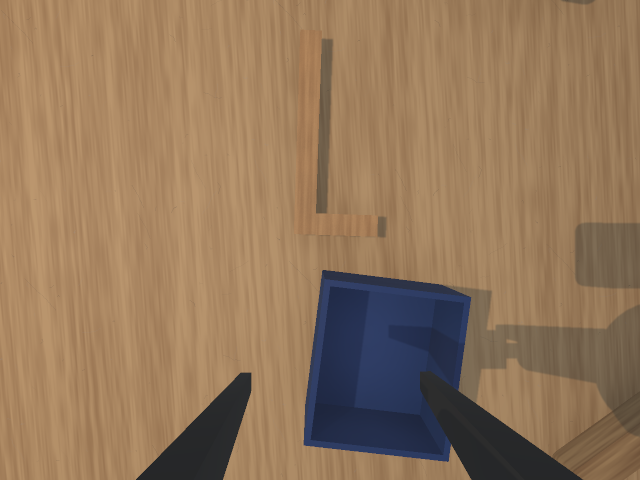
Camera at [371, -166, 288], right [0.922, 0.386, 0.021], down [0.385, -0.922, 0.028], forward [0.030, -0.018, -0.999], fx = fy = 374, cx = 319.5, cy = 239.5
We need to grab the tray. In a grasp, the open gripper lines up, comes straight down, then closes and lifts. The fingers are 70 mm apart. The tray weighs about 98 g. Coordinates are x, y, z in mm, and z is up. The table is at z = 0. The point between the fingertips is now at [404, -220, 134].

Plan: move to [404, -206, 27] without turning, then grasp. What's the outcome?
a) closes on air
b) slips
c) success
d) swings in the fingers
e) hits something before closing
c
